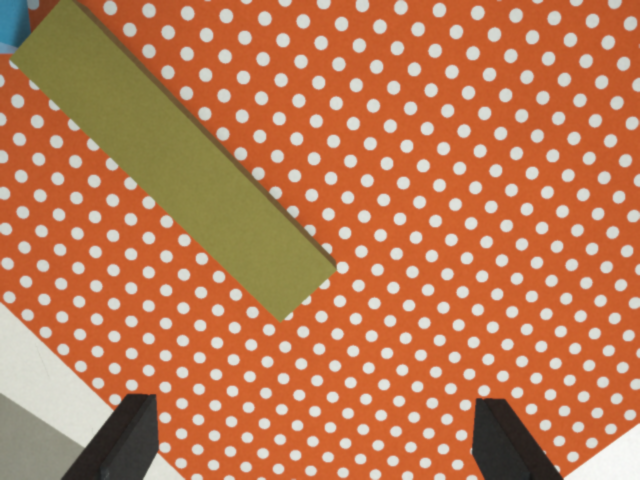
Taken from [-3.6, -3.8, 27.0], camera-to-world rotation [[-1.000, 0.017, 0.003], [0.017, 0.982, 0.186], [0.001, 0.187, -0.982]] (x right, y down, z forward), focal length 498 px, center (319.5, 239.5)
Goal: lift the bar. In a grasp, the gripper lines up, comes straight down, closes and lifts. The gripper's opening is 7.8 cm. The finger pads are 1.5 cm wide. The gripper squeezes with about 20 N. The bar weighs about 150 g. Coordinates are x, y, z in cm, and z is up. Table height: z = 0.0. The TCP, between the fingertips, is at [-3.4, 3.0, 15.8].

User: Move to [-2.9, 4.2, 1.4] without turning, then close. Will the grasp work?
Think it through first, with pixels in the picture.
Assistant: Open fingertips: [236, 296] and [381, 297]
Their height above the table: 1.4 cm
Way in: clear.
The fingers overlap it by 0.8 cm from their tips.
They meet a corner or a slope.
That's too steep for friction to hold.
Answer: No
